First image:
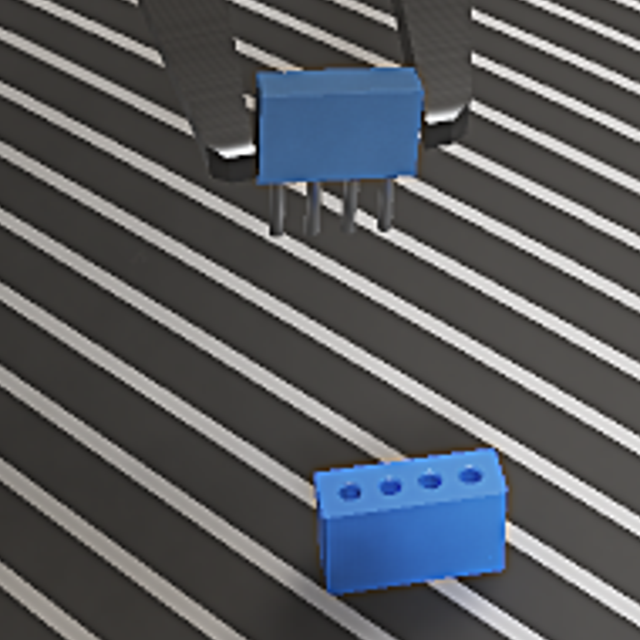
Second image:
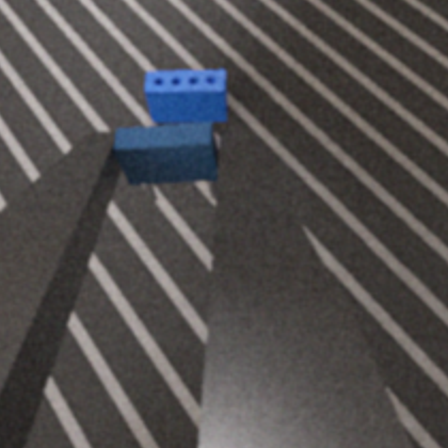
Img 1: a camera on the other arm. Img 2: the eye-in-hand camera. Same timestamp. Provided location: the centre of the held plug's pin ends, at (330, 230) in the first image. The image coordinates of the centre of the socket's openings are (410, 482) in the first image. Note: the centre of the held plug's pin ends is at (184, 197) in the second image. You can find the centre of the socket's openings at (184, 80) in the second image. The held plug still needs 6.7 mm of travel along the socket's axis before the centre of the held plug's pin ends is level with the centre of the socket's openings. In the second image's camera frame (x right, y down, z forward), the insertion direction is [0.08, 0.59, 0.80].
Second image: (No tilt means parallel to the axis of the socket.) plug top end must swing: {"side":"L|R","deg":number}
{"side":"R","deg":5}
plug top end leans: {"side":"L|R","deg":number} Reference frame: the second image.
{"side":"L","deg":5}
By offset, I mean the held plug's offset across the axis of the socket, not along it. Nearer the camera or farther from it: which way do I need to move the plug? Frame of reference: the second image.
Farther from it.
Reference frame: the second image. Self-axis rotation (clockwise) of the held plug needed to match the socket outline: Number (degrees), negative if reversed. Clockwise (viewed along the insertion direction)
0
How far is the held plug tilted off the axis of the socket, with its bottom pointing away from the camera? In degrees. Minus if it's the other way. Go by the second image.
-1
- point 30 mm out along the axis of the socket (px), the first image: (408, 298)
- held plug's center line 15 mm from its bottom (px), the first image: (335, 142)
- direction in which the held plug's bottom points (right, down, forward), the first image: [-0.12, 0.60, 0.79]
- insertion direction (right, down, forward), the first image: [-0.04, 0.59, 0.81]
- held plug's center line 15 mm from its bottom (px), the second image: (171, 162)
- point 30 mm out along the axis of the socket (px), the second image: (172, 2)
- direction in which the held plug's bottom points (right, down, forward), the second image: [0.16, 0.59, 0.79]
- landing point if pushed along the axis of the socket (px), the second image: (187, 211)
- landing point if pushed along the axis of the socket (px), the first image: (331, 267)
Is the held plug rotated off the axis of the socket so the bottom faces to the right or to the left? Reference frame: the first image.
left
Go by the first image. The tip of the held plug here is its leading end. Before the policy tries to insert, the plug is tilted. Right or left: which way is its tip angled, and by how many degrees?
Left, 5 degrees
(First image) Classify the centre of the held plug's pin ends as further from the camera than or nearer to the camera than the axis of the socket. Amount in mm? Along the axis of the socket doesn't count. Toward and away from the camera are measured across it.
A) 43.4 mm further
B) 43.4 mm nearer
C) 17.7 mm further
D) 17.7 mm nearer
A
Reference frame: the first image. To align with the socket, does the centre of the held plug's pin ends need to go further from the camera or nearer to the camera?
nearer
